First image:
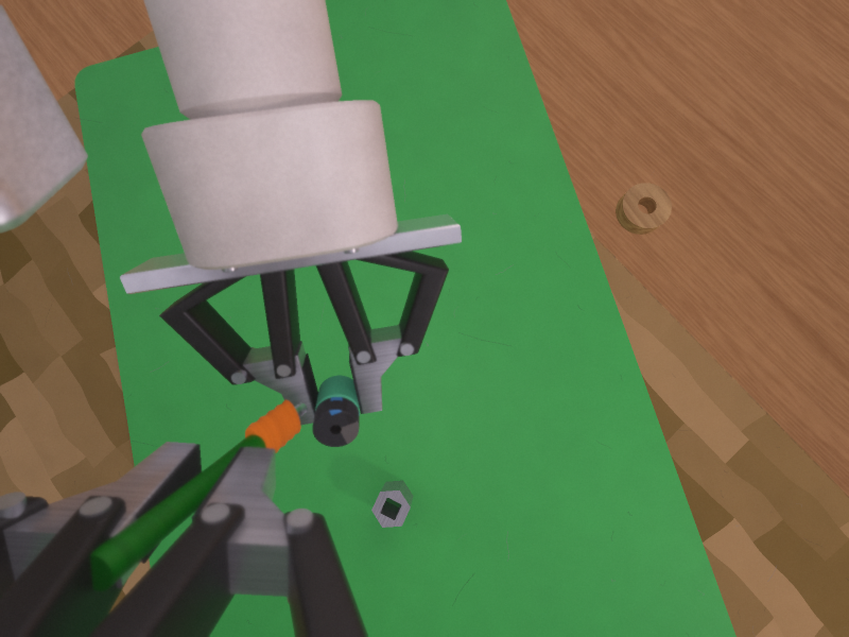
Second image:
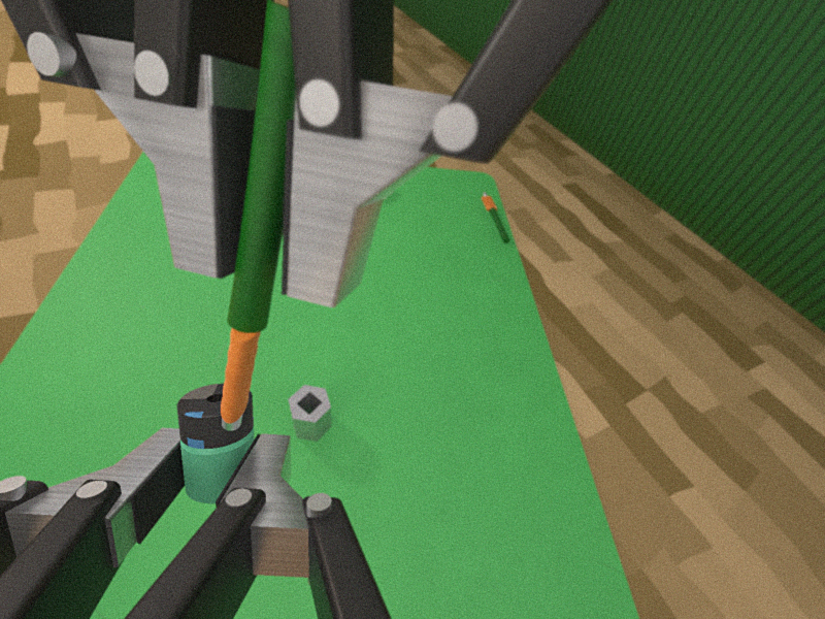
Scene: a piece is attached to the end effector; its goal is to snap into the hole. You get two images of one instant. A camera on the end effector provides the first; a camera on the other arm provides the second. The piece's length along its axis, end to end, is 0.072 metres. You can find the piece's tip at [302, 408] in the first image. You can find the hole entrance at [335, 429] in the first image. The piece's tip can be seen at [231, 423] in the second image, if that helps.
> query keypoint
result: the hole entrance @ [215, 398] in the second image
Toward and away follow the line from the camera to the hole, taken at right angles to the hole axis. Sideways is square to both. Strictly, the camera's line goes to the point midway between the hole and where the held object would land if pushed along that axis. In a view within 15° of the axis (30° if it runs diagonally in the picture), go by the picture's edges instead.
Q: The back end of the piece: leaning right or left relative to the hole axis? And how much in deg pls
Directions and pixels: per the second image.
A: Right, 7°
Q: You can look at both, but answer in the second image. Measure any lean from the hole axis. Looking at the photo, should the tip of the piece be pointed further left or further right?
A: It should be pointed further right.
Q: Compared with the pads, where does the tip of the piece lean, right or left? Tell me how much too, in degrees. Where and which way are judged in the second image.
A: Left, 12°
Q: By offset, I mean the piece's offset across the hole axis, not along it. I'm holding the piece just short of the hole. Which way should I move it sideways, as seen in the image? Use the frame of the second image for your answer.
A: Left.
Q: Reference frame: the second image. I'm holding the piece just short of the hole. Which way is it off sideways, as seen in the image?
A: Right.
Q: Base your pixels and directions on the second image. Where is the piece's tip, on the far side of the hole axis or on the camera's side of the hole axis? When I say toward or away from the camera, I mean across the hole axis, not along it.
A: Camera's side
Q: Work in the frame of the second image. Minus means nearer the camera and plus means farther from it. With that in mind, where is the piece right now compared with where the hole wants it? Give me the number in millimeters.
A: -14.2 mm
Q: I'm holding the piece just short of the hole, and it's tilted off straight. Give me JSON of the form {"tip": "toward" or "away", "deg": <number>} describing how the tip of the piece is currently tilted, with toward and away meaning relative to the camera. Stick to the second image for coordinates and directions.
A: {"tip": "away", "deg": 22}
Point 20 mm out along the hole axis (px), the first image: [331, 472]
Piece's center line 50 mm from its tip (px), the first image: [193, 495]
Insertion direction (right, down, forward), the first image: [-0.13, -0.40, 0.91]
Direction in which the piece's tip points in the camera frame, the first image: [0.18, -0.16, 0.97]
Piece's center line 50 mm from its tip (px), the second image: [268, 194]
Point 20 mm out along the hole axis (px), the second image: [209, 315]
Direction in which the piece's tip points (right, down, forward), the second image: [-0.33, 0.79, 0.52]
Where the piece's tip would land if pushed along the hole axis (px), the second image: [231, 428]
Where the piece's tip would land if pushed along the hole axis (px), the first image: [302, 406]
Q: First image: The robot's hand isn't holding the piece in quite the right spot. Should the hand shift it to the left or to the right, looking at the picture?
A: It should shift it to the right.
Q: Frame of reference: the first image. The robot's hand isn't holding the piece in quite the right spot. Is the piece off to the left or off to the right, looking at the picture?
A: It's off to the left.
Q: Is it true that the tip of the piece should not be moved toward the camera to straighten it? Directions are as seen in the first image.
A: No
